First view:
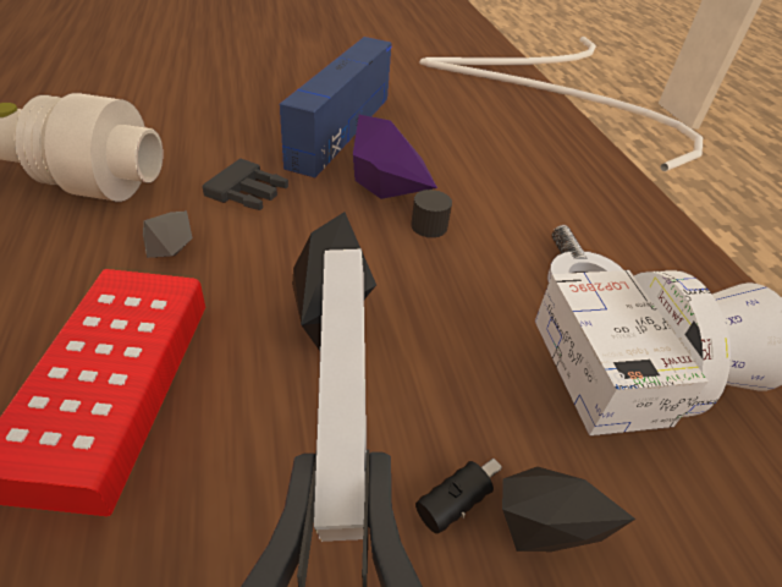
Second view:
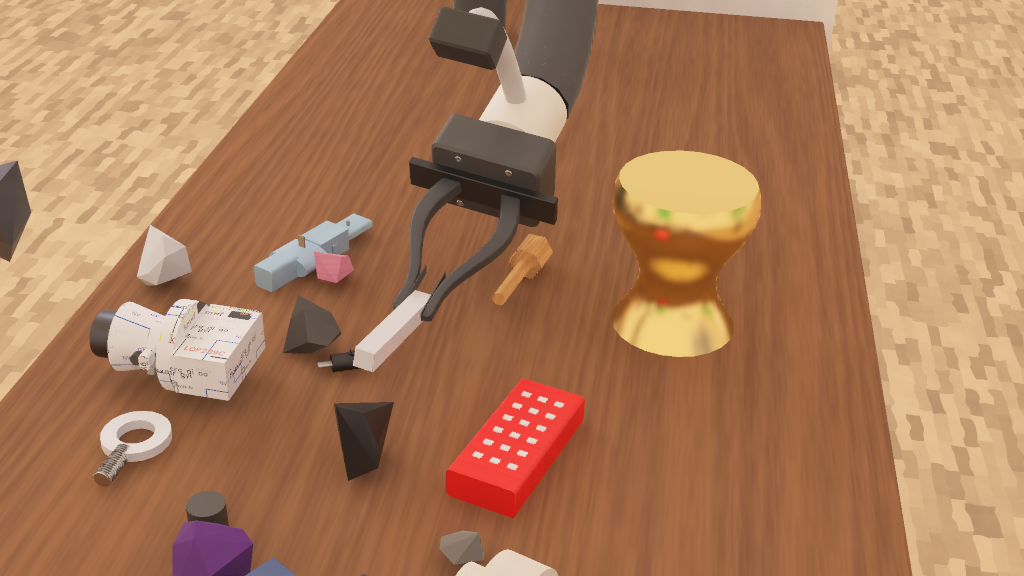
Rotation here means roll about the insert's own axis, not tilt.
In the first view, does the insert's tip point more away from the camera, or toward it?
away
